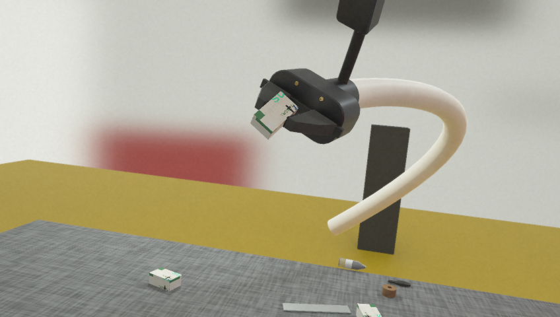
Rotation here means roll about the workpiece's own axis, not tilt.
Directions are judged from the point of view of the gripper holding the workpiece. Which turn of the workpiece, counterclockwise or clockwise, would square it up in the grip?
clockwise
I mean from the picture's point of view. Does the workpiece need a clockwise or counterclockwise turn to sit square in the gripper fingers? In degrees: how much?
15.3° counterclockwise
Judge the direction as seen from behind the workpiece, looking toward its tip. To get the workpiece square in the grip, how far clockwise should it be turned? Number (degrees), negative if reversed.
+15.3
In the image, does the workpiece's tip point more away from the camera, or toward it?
toward
